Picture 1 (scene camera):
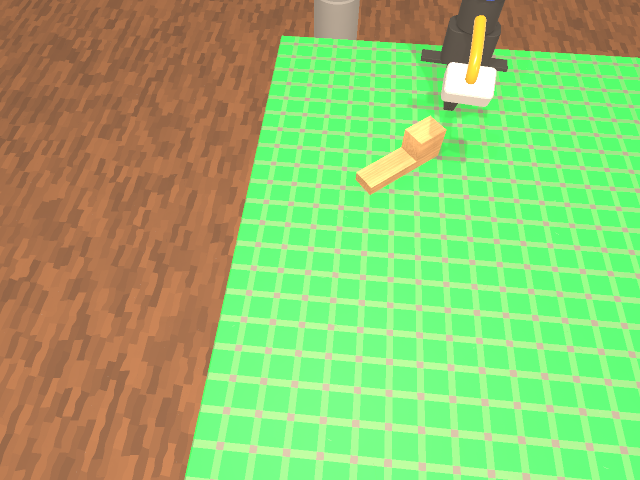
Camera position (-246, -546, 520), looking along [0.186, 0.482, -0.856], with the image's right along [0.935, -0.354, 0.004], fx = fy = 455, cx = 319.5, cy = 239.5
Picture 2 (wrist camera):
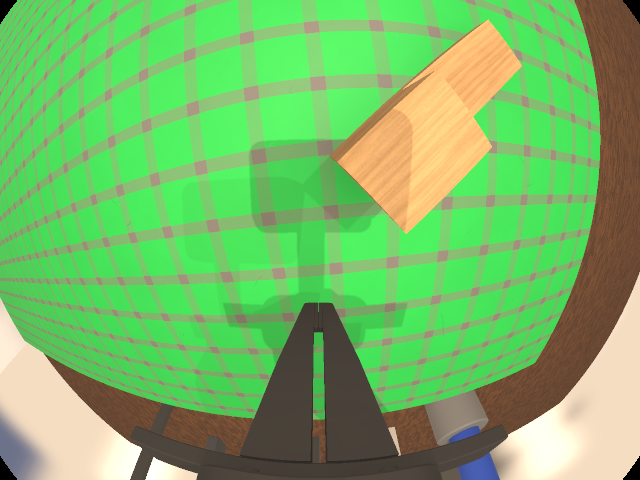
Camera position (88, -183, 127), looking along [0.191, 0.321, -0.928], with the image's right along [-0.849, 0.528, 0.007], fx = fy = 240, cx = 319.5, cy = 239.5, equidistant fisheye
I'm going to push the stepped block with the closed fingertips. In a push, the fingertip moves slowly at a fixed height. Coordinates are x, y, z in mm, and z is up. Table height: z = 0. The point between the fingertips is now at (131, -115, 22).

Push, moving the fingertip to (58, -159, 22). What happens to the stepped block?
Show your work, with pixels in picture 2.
The push goes from (318, 305) to (405, 161).
In picture 2, it goes mostly up.
The center of mass is at (427, 116).
The push's line passes through the center of mass.
Pushing up, through the center of mass, slides it with almost no turn.
Answer: It slides along with almost no turn.
